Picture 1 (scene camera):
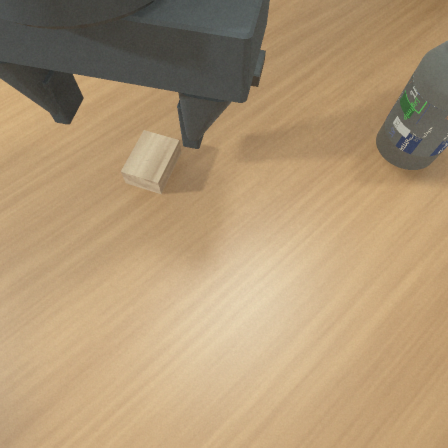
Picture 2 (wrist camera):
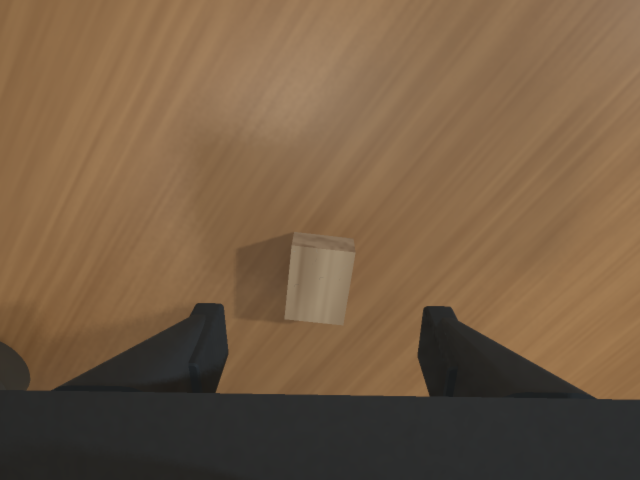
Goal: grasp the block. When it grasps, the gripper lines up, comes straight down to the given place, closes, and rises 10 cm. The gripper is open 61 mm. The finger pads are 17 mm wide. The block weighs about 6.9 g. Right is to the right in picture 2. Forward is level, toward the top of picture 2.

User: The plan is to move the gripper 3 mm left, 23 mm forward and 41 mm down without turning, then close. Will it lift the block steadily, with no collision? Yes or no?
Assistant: No
